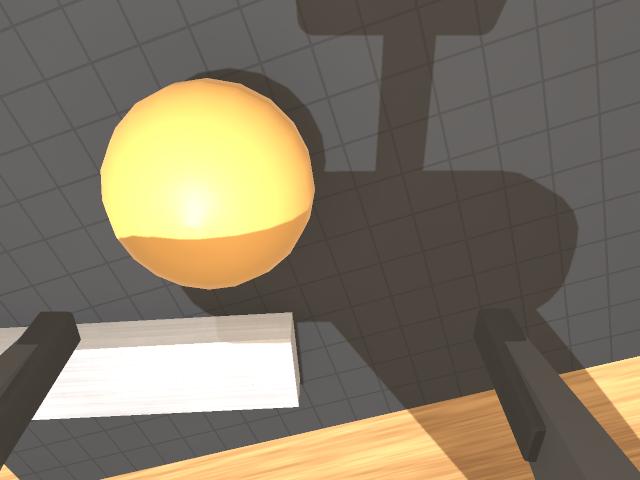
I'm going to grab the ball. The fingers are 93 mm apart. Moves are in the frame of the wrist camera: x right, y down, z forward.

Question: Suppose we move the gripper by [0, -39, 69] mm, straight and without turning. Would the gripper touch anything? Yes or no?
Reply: Yes
